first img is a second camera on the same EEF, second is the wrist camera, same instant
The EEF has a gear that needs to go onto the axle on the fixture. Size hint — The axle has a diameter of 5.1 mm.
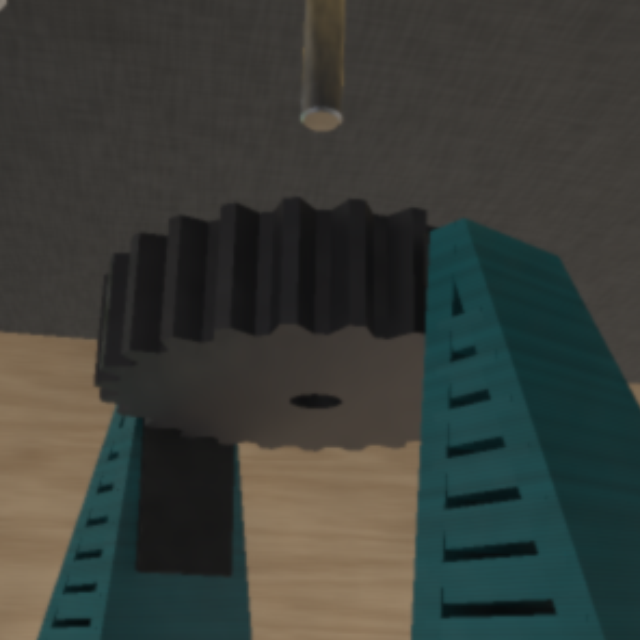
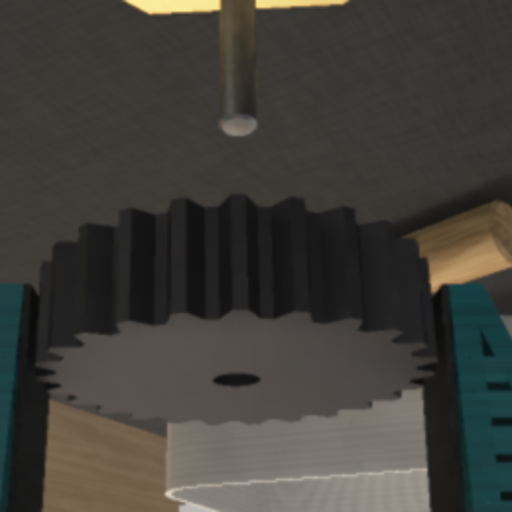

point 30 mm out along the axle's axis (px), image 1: (313, 357)
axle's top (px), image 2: (238, 127)
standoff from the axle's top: 22.5 mm
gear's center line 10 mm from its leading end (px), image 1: (316, 381)
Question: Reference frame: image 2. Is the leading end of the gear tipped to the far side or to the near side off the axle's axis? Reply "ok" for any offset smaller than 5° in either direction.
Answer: ok
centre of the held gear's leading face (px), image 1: (317, 297)
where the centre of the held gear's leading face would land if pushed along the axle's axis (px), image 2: (234, 130)
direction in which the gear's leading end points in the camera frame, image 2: [-0.02, -0.94, 0.33]
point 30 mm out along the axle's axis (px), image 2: (239, 340)
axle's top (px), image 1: (321, 121)
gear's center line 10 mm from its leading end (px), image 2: (236, 361)
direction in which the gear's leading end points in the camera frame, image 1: [0.02, -0.94, 0.33]
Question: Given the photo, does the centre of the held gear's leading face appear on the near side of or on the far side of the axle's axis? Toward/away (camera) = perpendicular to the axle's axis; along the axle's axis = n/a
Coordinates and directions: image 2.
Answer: far side
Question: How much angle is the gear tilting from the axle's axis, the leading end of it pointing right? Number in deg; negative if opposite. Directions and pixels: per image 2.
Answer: -1
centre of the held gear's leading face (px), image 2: (234, 285)
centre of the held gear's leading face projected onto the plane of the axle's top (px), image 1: (323, 125)
